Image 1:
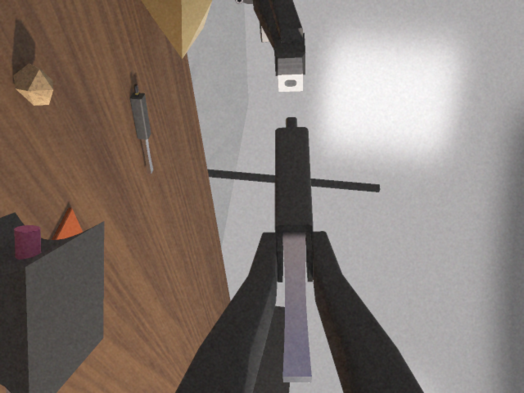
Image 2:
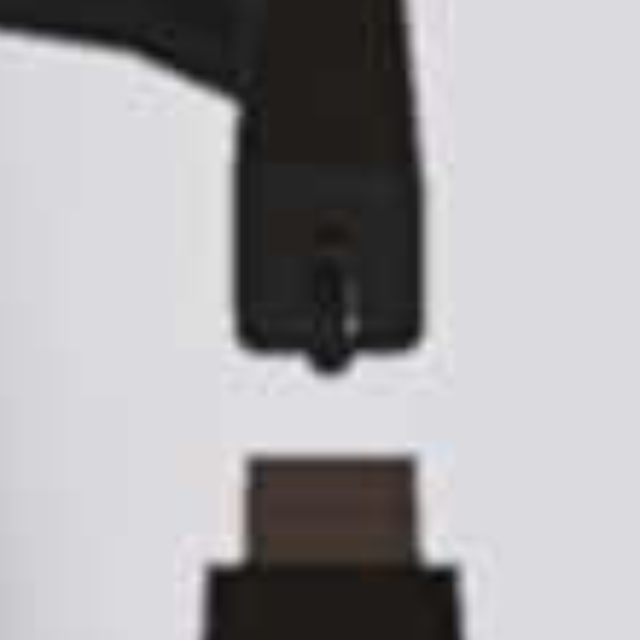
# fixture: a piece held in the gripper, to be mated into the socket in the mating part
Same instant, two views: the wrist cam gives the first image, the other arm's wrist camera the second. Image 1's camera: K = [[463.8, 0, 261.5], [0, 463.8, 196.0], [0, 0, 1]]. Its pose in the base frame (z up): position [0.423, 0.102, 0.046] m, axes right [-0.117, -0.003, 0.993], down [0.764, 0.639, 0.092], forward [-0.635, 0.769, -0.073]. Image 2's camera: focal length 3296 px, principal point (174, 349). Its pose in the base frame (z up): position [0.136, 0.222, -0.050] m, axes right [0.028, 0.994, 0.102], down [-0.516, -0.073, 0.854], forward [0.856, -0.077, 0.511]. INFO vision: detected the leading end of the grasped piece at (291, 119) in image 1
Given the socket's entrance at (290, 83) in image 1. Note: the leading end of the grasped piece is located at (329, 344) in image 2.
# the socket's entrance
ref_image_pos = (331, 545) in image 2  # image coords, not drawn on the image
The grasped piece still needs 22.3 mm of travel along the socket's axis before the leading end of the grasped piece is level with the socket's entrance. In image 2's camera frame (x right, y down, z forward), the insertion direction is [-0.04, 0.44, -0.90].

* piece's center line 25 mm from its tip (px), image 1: (292, 168)
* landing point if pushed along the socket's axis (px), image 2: (331, 545)
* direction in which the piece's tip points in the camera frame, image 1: [0.03, -0.77, 0.64]

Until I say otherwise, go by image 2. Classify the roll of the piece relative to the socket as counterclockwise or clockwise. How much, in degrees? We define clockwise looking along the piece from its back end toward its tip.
0.0 deg
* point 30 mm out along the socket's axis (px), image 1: (291, 133)
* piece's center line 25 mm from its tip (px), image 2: (327, 165)
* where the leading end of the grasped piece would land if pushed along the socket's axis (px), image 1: (290, 83)
